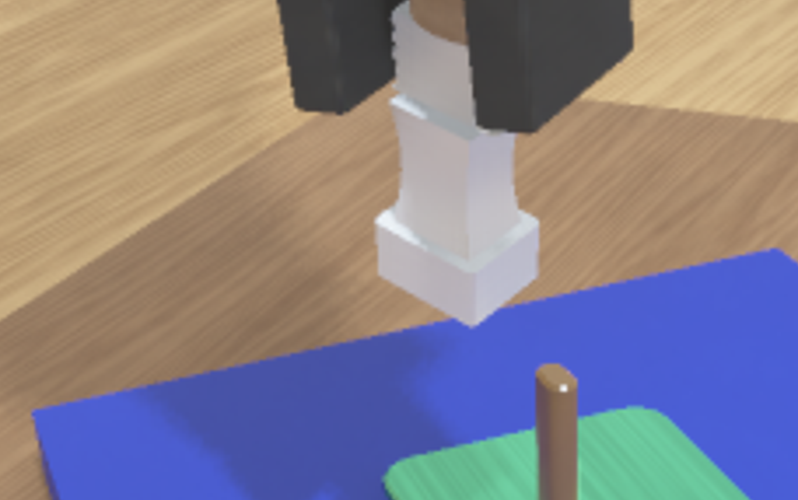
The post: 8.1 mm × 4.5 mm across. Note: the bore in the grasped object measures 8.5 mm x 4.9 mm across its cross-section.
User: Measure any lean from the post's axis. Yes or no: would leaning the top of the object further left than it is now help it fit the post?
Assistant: yes
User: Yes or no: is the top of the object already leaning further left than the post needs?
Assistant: no
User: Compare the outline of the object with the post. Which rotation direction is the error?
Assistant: Counterclockwise
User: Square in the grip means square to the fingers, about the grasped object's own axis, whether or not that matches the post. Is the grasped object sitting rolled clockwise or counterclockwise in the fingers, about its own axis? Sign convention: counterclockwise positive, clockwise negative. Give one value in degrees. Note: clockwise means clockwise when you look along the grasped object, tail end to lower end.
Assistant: -12
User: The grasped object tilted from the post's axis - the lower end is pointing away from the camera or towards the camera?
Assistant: Away
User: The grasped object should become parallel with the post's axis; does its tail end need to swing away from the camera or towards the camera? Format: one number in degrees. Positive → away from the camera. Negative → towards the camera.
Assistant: 16
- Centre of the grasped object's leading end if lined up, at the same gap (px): [555, 273]
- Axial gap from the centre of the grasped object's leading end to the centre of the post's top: 15.2 mm
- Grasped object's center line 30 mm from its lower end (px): [456, 86]
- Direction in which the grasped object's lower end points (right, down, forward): [0.09, 0.63, 0.77]
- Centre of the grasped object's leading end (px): [457, 275]
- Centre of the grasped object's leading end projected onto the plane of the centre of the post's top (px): [461, 375]
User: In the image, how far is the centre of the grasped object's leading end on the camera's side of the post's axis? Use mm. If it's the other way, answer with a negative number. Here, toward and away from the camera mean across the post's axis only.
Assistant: -1.1
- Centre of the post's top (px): [556, 374]
